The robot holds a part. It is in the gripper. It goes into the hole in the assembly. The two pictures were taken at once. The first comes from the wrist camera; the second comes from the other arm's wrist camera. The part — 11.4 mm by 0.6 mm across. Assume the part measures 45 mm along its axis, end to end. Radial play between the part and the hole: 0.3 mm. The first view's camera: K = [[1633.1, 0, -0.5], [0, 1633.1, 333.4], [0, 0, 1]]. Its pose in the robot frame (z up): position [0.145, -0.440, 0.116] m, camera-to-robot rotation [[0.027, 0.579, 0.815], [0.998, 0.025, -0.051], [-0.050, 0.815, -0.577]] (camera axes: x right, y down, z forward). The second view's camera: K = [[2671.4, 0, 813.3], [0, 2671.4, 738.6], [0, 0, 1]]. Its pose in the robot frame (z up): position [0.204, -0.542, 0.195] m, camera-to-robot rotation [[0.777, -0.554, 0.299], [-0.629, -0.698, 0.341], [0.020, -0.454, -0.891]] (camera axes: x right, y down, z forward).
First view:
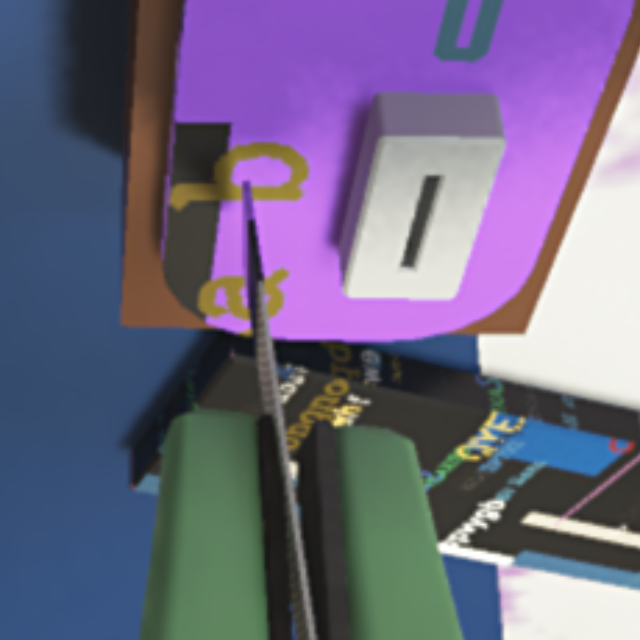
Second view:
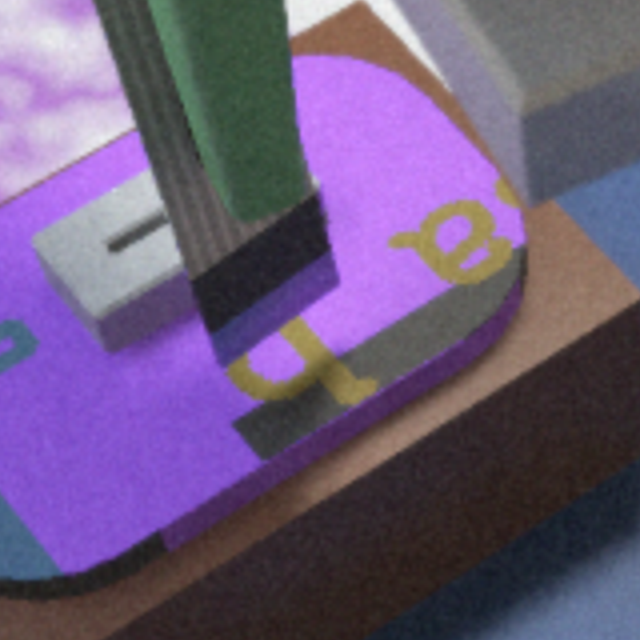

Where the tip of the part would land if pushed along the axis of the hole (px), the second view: [280, 326]
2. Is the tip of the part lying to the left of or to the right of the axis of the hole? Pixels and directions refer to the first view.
Left
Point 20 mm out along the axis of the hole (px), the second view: [120, 27]
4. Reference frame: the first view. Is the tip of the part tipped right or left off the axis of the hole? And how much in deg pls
4 degrees left
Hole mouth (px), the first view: [419, 225]
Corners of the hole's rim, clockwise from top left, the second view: [104, 242], [237, 165], [245, 175], [113, 252]
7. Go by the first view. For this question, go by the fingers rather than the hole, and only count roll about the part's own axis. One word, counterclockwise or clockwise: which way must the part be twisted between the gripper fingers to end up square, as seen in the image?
clockwise
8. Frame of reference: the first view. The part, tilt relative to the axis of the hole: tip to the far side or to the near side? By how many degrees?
1 degree to the near side
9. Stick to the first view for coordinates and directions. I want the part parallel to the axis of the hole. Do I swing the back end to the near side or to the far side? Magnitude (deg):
1 degree to the near side
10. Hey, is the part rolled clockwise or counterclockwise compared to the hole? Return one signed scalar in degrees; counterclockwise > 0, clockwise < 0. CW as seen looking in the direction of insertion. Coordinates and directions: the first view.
6
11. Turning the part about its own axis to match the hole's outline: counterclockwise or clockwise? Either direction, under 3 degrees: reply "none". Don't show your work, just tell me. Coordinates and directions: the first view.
Clockwise
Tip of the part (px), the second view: [280, 324]
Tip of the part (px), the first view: [246, 225]
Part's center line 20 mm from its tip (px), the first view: [276, 433]
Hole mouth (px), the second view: [175, 208]
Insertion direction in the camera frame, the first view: [0.05, -0.81, 0.58]
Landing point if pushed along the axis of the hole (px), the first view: [246, 223]
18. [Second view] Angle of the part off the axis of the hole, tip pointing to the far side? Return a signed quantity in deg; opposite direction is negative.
-4
